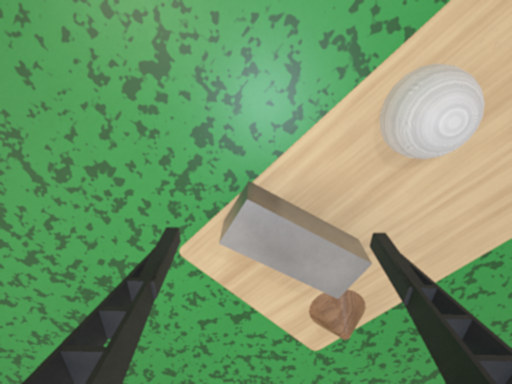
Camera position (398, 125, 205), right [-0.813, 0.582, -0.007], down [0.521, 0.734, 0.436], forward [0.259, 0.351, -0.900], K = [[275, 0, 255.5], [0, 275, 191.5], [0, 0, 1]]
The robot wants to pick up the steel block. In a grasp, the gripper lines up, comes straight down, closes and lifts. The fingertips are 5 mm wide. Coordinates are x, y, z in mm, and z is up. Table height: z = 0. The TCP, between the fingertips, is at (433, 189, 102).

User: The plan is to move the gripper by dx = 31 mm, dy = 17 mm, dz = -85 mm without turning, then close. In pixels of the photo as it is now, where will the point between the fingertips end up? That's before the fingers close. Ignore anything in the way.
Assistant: (248, 207)

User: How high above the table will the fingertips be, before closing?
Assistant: 18 mm

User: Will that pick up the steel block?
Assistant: No
